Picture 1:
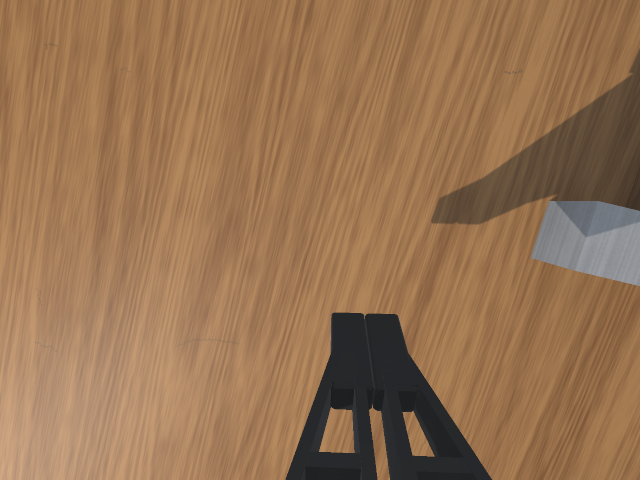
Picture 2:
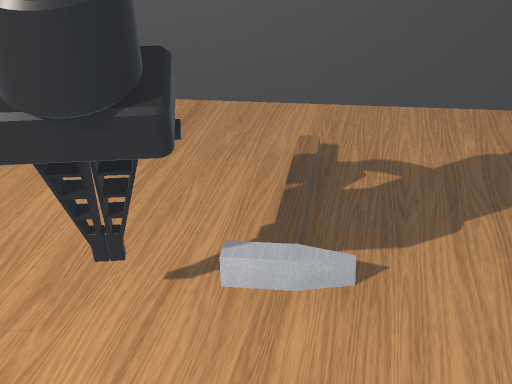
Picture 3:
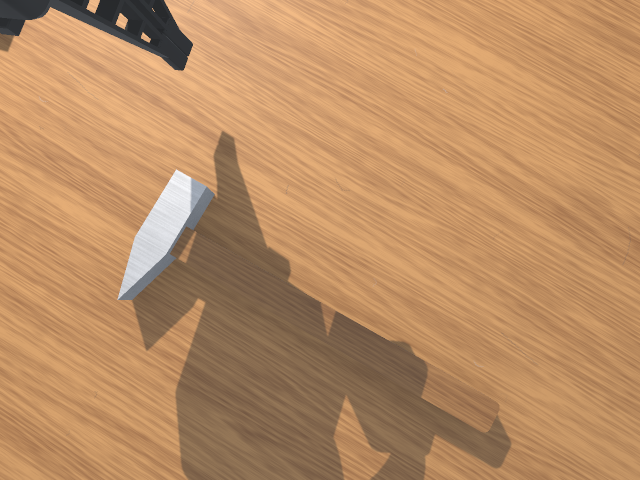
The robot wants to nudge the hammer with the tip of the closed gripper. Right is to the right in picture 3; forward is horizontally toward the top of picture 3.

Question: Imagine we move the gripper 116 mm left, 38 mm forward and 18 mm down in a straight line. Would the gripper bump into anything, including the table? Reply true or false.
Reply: false
